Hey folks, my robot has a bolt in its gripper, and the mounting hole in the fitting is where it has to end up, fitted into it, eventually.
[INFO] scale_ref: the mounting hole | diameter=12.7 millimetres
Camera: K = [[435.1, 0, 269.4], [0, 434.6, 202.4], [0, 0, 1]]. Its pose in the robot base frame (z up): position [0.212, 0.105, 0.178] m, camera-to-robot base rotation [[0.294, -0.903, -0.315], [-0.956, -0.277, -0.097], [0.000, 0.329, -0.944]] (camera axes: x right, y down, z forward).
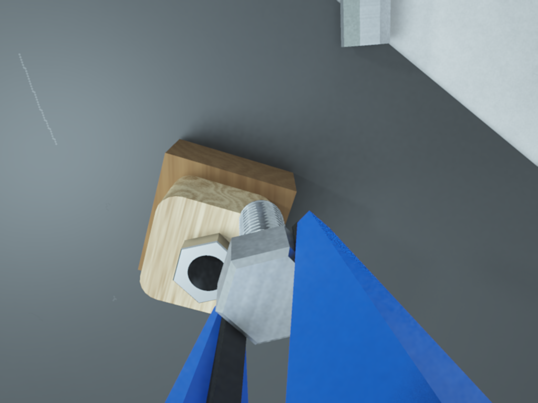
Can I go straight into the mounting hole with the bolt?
Not yet. Tilt the bolt's rear end 4 degrees left, pivoting on its leading end. Shift the bolt 0.0122 m left and 0.0255 m farther from the camera. Then guide it straight in.
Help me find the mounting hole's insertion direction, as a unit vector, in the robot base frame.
[0.00, 0.00, -1.00]
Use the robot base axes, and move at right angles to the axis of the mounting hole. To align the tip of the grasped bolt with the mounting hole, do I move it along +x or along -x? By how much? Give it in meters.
-x, 0.0266 m
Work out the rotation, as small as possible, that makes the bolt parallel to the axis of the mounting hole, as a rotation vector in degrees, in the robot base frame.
[-4, -1, 0]
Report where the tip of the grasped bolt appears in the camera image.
(260, 219)
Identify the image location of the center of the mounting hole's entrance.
(207, 273)
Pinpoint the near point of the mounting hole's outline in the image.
(210, 255)
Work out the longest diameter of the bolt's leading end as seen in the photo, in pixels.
42 px
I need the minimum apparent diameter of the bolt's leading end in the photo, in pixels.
39 px
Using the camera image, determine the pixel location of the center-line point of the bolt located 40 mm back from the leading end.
(271, 298)
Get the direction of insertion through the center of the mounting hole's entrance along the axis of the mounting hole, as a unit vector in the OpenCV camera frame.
[0.00, -0.33, 0.94]
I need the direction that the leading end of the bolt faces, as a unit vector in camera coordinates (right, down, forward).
[-0.07, -0.33, 0.94]
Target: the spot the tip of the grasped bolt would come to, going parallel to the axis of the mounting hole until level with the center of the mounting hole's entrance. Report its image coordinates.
(261, 205)
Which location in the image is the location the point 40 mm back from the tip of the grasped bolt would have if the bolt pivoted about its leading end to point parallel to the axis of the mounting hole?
(256, 298)
